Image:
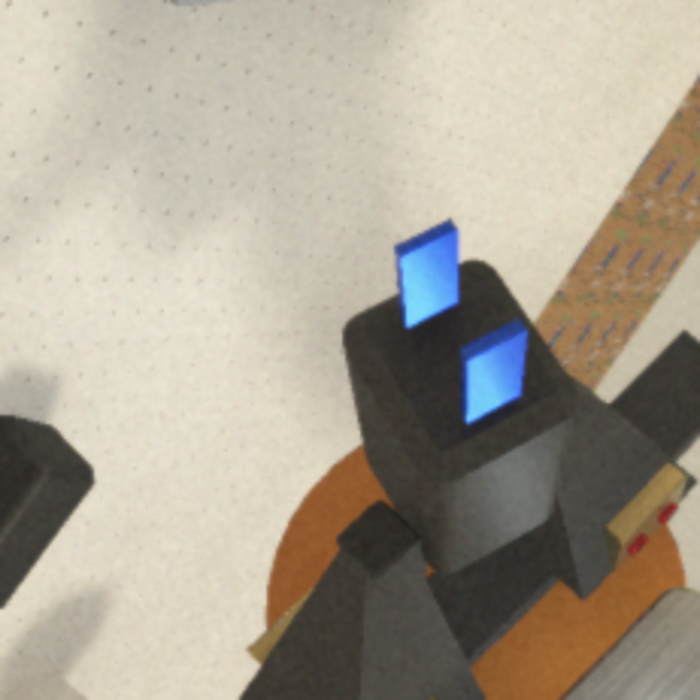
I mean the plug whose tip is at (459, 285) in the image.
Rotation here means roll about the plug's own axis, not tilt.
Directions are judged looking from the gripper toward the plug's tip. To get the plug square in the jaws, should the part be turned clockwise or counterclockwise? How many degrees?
14 degrees clockwise
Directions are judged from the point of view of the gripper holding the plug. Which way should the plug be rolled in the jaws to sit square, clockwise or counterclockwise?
Clockwise
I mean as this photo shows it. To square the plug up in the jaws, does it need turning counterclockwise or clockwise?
Counterclockwise
